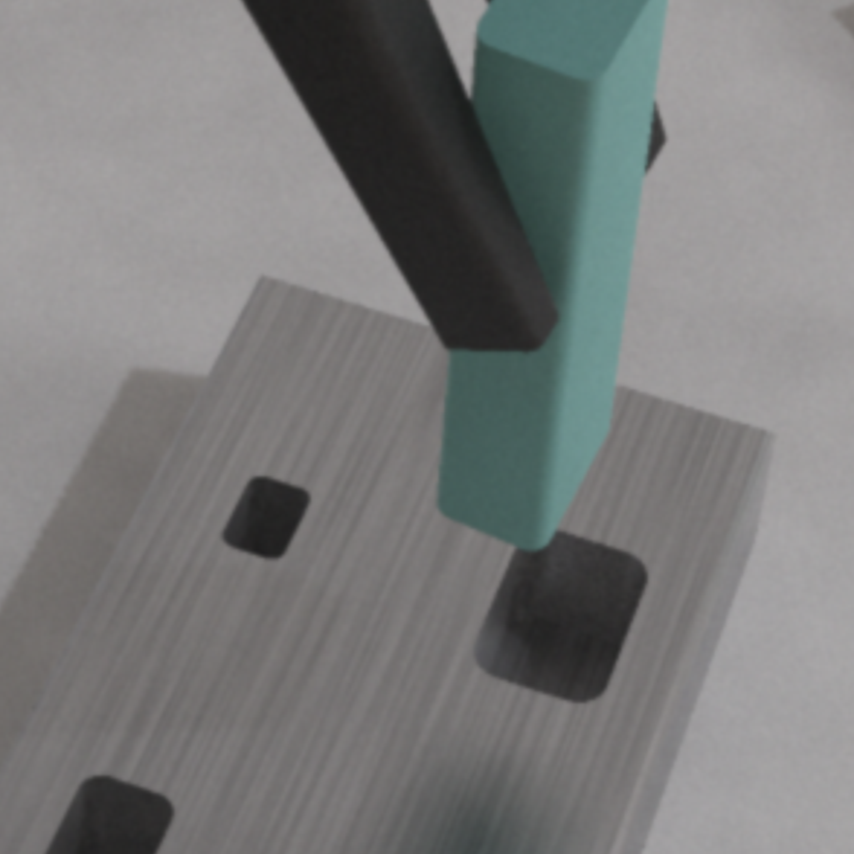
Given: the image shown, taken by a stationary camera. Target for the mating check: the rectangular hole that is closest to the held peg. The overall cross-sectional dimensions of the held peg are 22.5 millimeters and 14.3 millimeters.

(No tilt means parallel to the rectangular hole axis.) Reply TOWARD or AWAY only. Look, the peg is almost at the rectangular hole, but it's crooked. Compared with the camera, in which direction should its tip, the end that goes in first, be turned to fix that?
TOWARD
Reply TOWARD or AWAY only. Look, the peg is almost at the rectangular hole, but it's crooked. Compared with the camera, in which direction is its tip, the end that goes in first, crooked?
AWAY
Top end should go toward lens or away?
away
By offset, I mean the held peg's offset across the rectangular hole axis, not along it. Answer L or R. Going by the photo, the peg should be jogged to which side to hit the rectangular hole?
R
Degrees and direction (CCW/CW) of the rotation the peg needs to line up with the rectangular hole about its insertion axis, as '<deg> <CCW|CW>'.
6 CCW
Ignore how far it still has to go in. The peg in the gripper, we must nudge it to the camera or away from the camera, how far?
Away from the camera, 9 mm.
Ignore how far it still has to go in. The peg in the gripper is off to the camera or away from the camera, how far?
To the camera, 9 mm.
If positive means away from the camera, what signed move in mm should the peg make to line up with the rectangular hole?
+9 mm
